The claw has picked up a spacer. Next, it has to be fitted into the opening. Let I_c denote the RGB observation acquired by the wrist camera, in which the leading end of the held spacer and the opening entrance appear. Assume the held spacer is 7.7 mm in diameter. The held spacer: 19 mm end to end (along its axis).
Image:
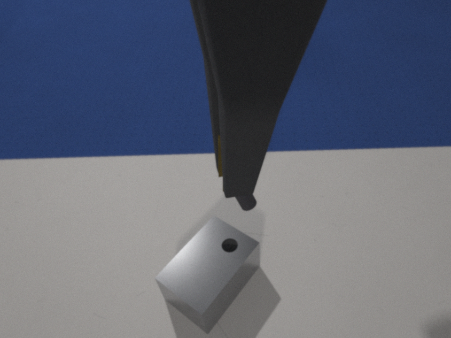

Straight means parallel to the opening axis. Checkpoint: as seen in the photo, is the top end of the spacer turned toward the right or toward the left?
left
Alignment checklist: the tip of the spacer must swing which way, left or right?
left
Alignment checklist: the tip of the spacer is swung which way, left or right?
right
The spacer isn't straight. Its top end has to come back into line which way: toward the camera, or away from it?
toward
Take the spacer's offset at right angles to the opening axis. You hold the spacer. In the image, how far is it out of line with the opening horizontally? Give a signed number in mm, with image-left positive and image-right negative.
-11.6 mm
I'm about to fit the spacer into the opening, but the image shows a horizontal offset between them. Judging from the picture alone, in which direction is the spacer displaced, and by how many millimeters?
Right, 11.6 mm.
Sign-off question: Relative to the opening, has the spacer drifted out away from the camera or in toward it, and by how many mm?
In toward the camera, 5.1 mm
